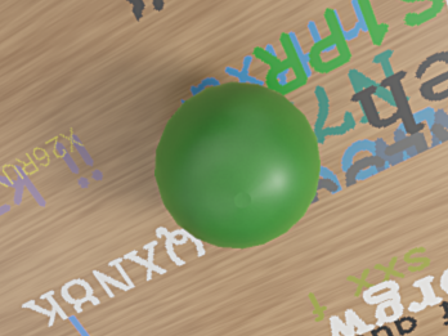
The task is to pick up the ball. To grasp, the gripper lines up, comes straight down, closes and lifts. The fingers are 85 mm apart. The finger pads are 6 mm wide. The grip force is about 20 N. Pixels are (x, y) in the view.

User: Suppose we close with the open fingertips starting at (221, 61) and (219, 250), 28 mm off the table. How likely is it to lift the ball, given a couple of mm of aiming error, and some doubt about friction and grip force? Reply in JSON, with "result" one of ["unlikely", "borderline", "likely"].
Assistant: {"result": "likely"}
